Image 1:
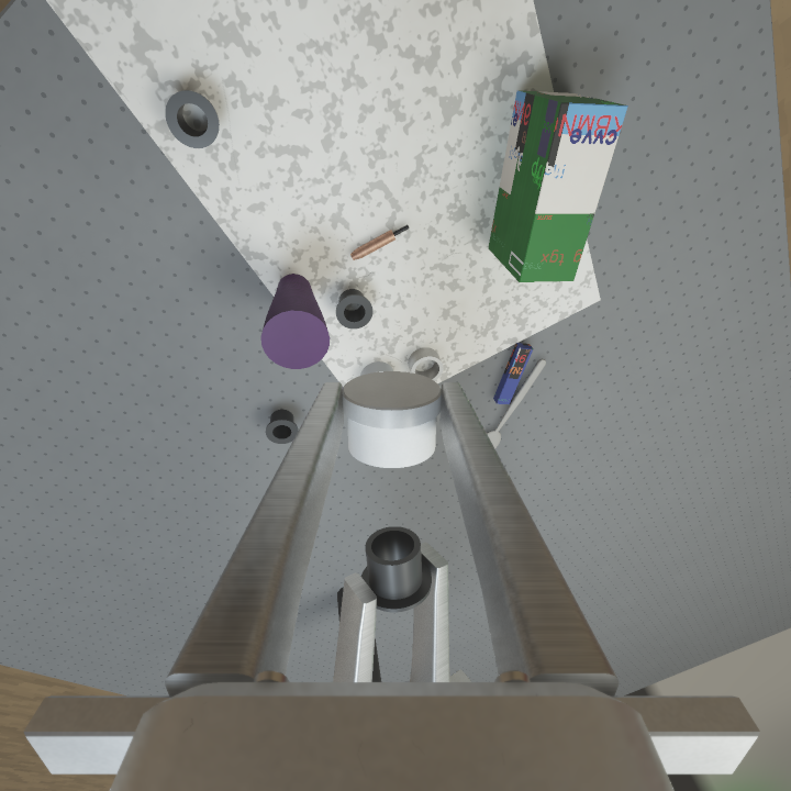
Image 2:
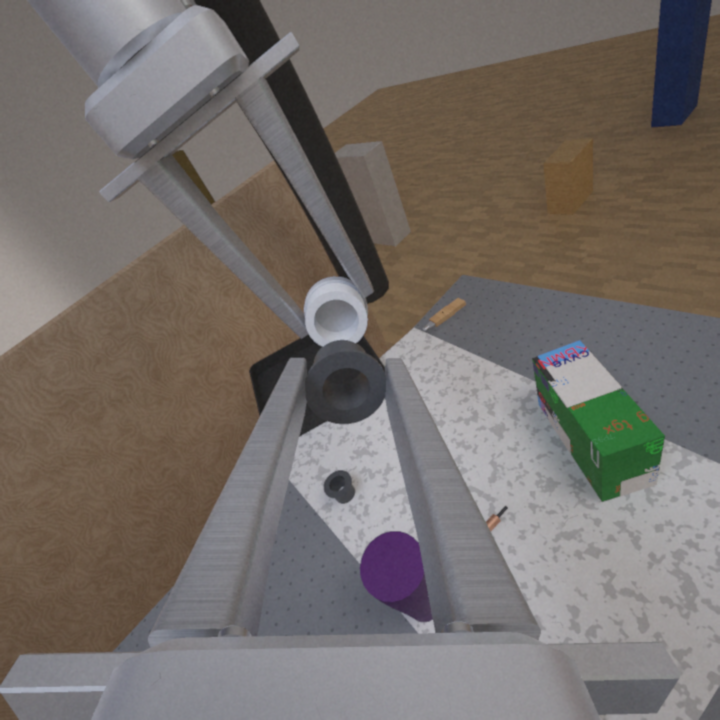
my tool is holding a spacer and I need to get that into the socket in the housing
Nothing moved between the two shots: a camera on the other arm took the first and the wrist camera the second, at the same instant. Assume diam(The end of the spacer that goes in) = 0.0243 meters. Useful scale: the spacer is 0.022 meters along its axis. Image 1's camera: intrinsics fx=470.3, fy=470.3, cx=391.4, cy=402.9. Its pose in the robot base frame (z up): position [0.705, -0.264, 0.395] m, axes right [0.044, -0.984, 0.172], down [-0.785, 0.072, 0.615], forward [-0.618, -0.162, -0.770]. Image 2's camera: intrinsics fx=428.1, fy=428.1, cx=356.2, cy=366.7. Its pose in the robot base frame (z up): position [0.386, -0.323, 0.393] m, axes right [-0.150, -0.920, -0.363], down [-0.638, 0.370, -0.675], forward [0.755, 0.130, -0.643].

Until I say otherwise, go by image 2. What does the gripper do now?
Tilt the spacer's rear end 4° left, pivoting on its leading end. Shift the spacer 1.4 mm left and 1.4 mm toward the camera. Then slide it straight in.
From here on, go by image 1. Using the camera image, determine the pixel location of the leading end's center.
(392, 544)
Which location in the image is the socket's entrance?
(391, 445)
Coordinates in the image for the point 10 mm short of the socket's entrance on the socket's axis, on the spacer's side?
(391, 467)
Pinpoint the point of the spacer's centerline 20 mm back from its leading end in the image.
(395, 578)
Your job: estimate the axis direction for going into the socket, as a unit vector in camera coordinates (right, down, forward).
[0.00, -0.91, -0.41]
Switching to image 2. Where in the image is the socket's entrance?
(336, 321)
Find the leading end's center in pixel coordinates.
(341, 365)
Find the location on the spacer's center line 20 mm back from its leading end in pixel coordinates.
(345, 386)
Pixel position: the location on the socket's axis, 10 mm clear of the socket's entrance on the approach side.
(336, 328)
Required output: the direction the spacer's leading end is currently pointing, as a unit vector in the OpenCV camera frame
[-0.12, -0.43, 0.89]
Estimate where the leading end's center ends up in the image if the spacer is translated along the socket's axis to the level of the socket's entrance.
(339, 323)
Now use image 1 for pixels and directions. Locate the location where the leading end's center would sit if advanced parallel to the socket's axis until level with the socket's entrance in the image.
(392, 442)
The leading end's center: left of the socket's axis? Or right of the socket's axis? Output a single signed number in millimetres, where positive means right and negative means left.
0.4
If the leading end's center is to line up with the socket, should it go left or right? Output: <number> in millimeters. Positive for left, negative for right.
0.4
